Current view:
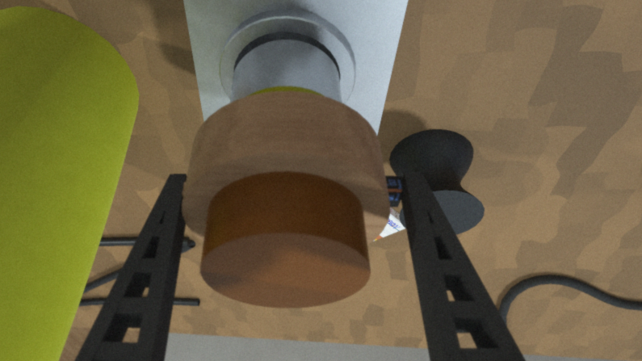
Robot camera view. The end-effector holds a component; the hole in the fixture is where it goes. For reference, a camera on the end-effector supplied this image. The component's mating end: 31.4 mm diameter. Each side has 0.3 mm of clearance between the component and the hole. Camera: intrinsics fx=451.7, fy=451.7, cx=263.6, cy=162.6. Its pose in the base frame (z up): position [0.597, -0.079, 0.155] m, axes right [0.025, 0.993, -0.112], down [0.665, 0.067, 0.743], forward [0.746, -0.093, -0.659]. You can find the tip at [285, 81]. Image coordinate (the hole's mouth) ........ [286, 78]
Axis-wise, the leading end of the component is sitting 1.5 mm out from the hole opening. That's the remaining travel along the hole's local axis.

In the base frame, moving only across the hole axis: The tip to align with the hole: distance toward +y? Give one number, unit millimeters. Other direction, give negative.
0.0

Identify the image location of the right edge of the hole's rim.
[339, 85]

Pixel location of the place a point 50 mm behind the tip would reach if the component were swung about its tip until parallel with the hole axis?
[267, 221]

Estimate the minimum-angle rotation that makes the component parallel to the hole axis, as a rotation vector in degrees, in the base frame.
[4, -3, 0]

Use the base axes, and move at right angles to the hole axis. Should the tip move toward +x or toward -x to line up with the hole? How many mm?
+x, 0.1 mm

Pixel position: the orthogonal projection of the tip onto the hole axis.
[285, 81]

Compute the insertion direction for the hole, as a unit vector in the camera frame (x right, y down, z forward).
[0.11, -0.74, 0.66]

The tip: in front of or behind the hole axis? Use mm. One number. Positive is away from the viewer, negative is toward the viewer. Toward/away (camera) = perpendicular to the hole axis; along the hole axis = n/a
-0.1

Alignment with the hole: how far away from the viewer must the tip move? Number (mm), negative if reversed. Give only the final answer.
0.1

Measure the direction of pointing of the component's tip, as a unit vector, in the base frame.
[-0.05, -0.08, -1.00]

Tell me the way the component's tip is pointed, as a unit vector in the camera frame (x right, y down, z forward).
[0.03, -0.78, 0.63]

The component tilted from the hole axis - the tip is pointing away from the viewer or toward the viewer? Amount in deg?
toward, 2°

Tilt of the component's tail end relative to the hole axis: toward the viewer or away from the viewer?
away

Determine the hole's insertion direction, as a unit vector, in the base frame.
[0.00, 0.00, -1.00]

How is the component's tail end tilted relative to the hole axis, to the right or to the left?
right

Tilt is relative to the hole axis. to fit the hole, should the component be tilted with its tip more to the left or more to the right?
right

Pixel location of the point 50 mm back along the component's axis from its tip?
[284, 227]

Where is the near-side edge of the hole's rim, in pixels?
[292, 32]

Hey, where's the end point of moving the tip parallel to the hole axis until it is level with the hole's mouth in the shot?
[286, 78]

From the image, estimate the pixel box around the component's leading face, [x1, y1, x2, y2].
[235, 39, 336, 117]
